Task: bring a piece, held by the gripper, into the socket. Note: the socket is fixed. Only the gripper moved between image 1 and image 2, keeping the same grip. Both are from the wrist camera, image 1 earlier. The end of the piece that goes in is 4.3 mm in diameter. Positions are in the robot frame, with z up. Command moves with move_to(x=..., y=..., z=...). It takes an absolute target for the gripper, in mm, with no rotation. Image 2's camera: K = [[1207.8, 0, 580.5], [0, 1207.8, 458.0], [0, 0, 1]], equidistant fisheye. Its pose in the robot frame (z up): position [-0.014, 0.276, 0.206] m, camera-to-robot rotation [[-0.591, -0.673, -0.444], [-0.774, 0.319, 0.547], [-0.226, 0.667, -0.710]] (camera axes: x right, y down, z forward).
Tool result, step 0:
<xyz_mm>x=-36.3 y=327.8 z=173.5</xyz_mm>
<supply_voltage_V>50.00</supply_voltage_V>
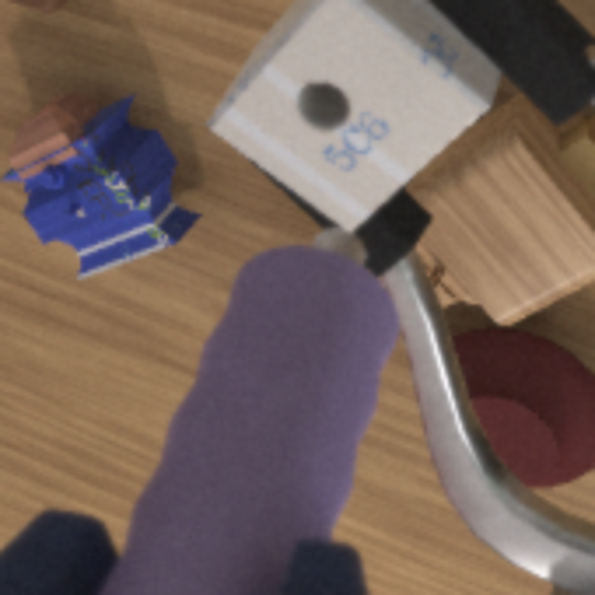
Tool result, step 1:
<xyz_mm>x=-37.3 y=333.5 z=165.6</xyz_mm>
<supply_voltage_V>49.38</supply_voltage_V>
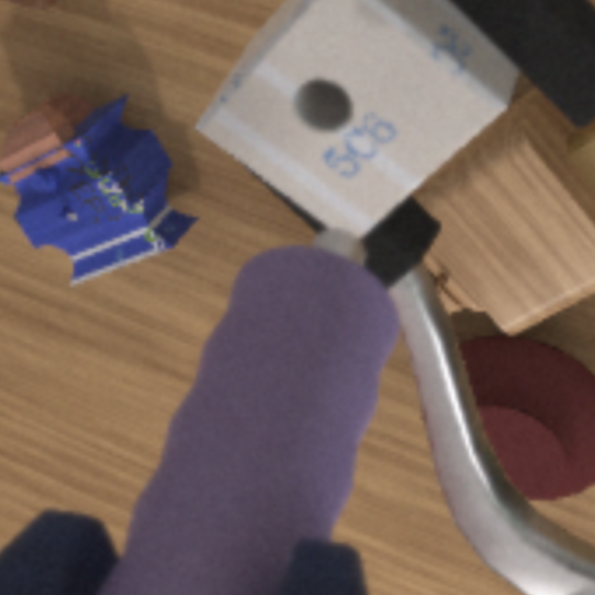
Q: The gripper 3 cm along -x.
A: move_to(x=-67.3, y=333.5, z=165.6)
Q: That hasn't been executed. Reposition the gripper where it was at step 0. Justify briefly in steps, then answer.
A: Now at x=-37.3 y=333.5 z=165.6
Move by x=1.0 y=-5.7 z=7.9
x: -37.3 + 1.0 = -36.3
y: 333.5 - 5.7 = 327.8
z: 165.6 + 7.9 = 173.5
Answer: move_to(x=-36.3, y=327.8, z=173.5)
